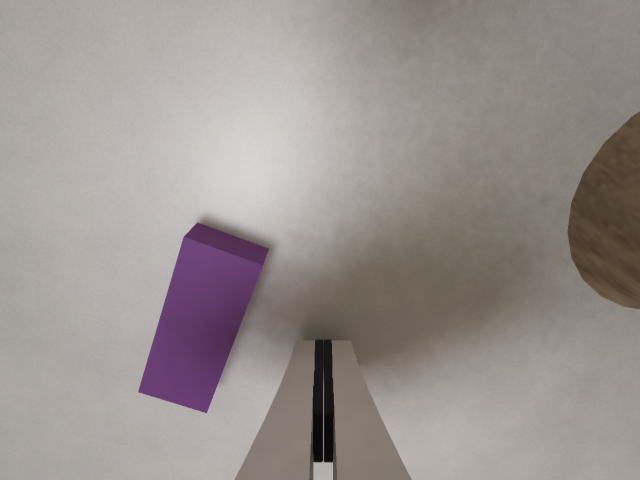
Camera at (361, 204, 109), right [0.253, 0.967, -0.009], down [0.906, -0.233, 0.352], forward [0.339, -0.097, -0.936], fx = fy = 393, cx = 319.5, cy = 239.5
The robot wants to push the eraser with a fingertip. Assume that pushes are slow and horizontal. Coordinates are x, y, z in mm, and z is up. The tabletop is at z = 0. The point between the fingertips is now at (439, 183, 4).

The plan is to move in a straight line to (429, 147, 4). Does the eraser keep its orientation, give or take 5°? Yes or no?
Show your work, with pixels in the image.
The push goes from (323, 360) to (206, 357).
In the image, it goes mostly left.
The center of mass is at (202, 321).
The push's line passes below the center of mass.
Pushing left, below the center of mass, turns it clockwise.
Answer: No

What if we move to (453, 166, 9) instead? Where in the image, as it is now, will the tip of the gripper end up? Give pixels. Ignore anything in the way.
(282, 415)
